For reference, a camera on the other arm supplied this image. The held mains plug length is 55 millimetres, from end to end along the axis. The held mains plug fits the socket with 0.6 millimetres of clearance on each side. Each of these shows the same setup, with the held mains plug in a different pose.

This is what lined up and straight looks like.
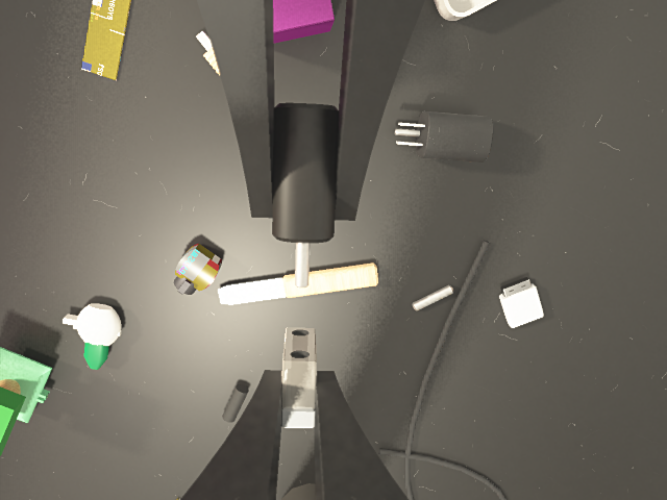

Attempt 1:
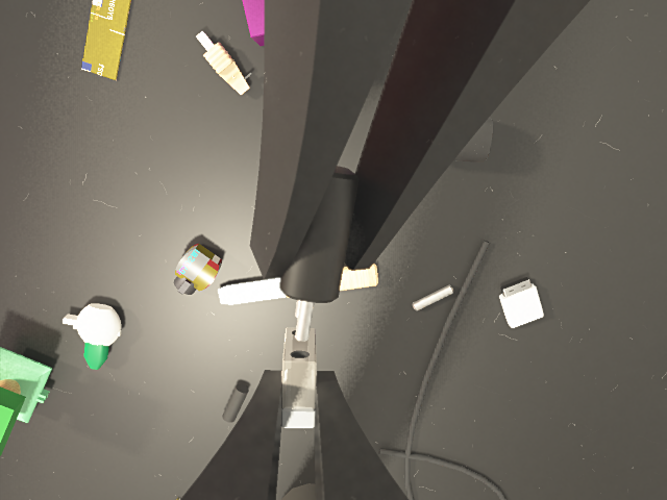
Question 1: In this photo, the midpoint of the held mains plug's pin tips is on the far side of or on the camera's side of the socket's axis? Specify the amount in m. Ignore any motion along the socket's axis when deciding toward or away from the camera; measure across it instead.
0.0001 m to the far side
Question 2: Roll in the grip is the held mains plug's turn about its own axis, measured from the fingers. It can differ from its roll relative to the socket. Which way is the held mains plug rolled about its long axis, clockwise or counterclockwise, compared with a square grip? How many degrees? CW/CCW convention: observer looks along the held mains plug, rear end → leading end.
25° clockwise
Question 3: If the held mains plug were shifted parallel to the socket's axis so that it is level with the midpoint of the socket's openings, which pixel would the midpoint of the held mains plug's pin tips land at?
(300, 342)
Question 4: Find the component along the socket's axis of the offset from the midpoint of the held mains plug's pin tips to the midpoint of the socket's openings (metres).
0.0055

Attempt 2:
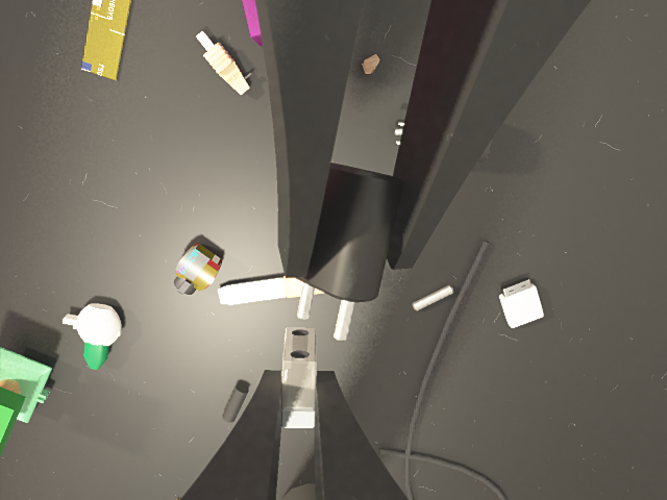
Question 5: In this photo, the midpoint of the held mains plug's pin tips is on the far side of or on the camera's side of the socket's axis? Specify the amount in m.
0.0005 m to the camera's side
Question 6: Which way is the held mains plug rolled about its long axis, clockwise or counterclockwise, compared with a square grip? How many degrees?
28° counterclockwise
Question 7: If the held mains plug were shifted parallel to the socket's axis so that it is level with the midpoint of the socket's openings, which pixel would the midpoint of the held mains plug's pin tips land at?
(320, 344)
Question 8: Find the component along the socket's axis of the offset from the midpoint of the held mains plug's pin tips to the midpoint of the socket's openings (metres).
0.0059

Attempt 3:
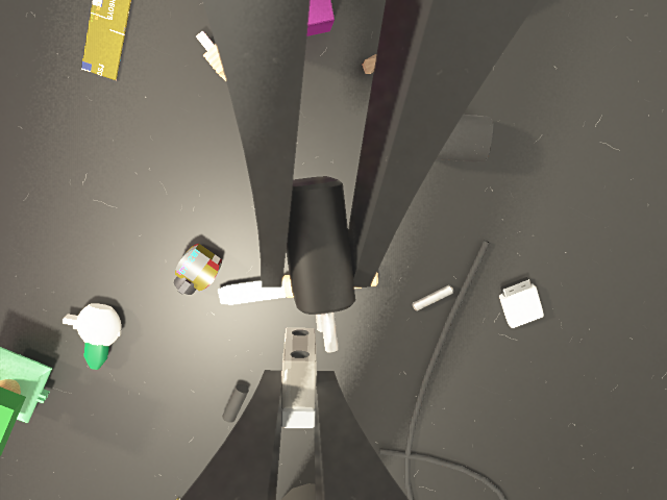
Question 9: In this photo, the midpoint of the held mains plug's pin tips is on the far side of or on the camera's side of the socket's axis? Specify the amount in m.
0.0006 m to the far side
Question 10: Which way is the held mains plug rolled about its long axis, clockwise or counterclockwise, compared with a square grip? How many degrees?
0°
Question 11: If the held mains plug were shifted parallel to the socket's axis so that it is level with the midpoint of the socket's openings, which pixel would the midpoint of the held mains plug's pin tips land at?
(327, 343)
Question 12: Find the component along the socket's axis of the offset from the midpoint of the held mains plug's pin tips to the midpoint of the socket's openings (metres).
0.0011

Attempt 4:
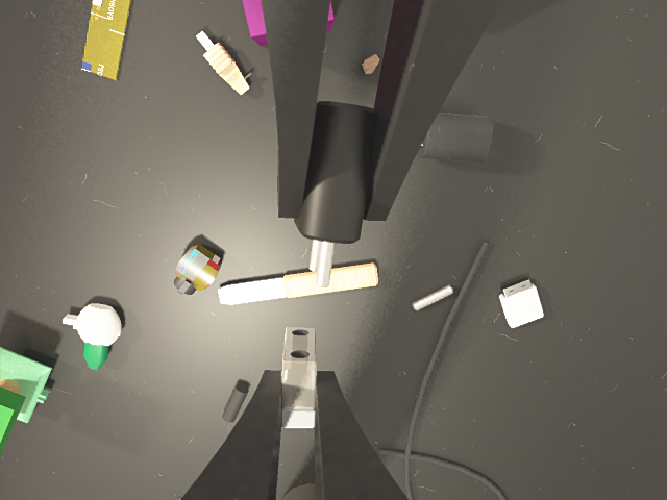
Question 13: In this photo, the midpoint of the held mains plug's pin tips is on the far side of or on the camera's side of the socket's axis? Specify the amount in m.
0.0008 m to the camera's side
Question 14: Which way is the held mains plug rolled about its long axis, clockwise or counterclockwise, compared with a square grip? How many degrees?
0°
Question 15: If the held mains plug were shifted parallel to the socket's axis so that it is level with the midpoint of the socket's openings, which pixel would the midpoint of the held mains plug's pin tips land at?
(316, 344)
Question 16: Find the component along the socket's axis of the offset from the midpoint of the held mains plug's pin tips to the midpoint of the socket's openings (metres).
0.0236

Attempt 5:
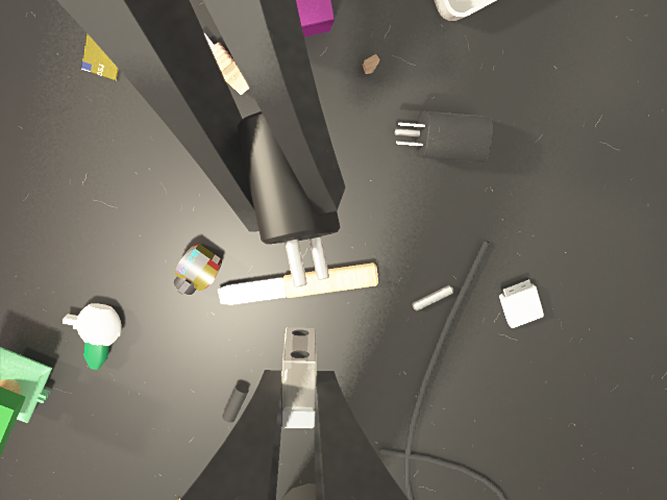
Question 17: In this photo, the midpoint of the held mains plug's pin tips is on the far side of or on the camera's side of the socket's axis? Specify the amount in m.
0.0003 m to the far side
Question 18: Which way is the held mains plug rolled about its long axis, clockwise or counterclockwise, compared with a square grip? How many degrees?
0°
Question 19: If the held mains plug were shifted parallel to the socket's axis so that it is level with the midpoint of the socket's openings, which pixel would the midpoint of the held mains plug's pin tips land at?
(310, 342)
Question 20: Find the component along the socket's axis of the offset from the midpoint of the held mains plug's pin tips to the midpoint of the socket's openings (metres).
0.0216

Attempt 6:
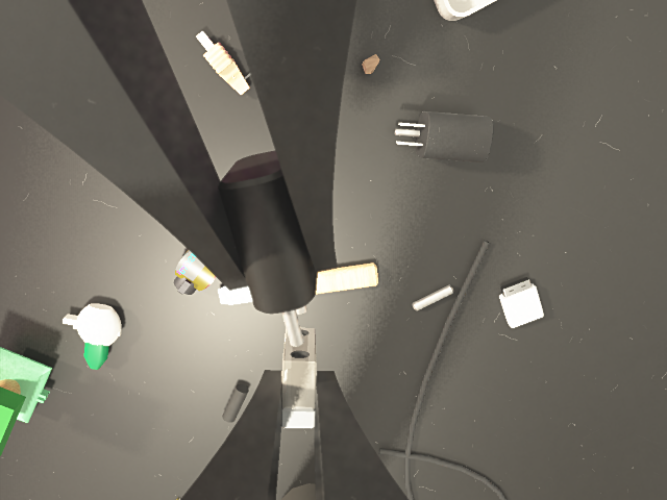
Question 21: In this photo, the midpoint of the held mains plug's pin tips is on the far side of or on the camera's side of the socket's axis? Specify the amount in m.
0.0063 m to the camera's side
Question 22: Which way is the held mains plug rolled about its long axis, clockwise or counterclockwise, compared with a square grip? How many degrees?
5° clockwise
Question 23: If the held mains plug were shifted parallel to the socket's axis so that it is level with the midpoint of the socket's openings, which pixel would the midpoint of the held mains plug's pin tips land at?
(299, 350)
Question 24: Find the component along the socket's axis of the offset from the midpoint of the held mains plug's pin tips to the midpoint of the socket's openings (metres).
0.0082

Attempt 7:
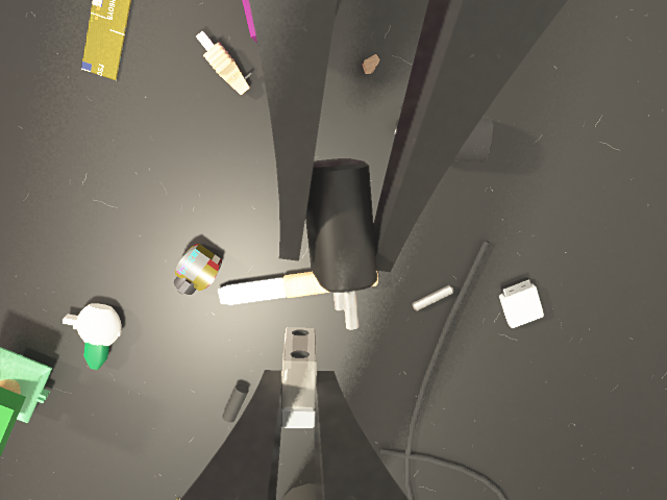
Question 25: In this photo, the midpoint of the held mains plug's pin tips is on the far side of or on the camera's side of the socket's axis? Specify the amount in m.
0.0071 m to the far side
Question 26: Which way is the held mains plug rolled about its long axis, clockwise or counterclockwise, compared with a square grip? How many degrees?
8° counterclockwise
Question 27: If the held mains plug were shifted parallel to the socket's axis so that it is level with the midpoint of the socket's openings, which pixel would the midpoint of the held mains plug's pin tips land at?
(345, 336)
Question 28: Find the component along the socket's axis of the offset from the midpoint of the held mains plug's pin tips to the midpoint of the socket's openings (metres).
0.0070
